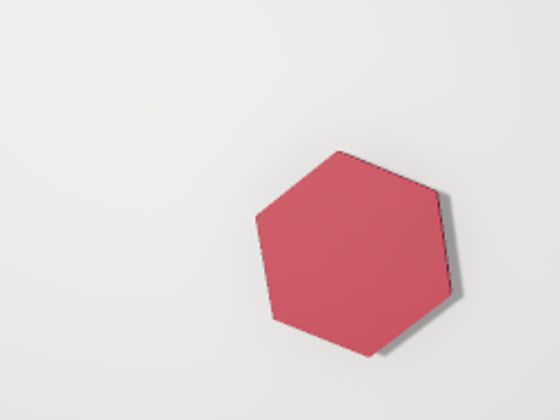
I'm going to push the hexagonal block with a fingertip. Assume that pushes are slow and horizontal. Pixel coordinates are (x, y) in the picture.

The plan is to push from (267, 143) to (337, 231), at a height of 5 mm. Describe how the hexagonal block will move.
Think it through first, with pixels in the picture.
In the picture, it goes mostly down.
The center of mass is at (356, 254).
The push's line passes through the center of mass.
Pushing down, through the center of mass, slides it with almost no turn.
Answer: It slides along with almost no turn.
